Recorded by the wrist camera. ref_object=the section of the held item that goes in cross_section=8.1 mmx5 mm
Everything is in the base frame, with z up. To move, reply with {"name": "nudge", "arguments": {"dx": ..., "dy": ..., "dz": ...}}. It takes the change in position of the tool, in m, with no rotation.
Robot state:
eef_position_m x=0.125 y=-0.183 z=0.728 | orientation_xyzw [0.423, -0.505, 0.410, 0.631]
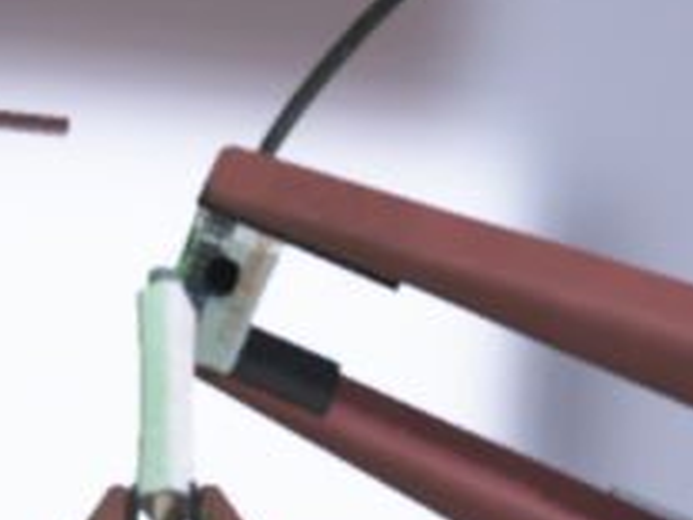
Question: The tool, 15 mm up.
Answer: {"name": "nudge", "arguments": {"dx": 0.000, "dy": 0.000, "dz": 0.015}}
